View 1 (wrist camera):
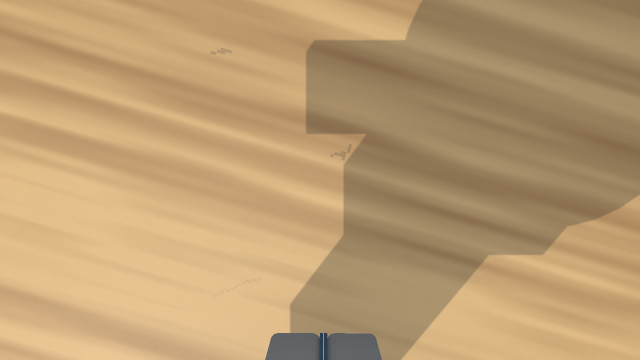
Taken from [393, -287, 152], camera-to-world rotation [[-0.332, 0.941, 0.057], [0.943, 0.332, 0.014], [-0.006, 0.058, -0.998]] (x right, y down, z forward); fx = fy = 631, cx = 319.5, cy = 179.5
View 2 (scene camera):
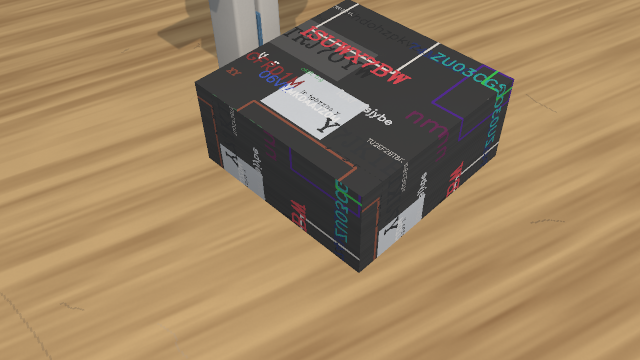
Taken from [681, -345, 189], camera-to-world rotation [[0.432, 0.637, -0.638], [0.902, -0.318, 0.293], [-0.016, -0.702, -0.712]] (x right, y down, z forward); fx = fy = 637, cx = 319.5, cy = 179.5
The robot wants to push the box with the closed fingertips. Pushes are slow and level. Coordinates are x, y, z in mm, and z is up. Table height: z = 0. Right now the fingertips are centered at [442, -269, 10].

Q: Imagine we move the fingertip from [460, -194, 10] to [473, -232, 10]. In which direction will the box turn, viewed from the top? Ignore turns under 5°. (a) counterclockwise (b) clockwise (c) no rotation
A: a
